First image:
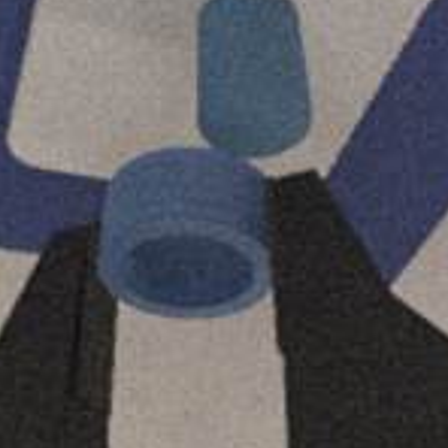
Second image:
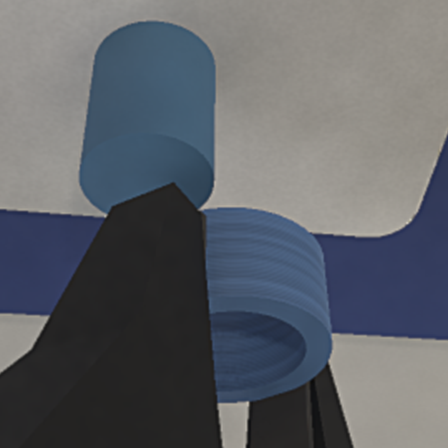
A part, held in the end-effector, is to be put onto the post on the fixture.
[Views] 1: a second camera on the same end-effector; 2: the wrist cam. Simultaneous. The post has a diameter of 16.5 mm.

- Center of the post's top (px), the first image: [255, 121]
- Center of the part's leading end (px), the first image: [192, 199]
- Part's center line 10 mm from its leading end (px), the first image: [187, 258]
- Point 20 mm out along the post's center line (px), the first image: [263, 236]
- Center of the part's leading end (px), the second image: [226, 265]
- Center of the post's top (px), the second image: [147, 180]
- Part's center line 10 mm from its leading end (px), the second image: [228, 336]
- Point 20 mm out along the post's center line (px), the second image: [137, 315]
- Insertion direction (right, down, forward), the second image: [-0.05, -0.70, 0.71]
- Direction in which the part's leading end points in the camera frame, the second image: [-0.07, -0.74, 0.67]
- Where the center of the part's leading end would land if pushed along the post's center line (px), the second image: [226, 220]
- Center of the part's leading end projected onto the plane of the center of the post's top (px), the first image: [191, 160]
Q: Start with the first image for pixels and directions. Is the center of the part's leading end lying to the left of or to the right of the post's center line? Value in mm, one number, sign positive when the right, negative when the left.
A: -9.4
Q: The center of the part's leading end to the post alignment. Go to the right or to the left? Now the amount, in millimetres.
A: 9.4 mm right
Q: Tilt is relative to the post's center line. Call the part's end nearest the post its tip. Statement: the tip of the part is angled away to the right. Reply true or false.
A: true
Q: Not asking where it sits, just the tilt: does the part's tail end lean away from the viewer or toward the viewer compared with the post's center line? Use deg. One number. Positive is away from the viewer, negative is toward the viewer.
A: 1
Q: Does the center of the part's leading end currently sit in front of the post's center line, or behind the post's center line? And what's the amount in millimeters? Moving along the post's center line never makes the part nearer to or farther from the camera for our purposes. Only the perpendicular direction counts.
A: 8.0 mm behind
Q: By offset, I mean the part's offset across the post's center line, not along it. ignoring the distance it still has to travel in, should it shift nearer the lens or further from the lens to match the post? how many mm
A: nearer the lens, 8.0 mm
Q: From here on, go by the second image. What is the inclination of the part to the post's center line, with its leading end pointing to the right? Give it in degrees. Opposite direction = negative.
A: -2
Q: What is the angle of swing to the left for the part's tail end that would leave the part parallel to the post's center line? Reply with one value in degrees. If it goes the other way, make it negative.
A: 2
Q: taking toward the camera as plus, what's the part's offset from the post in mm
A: -7.2 mm
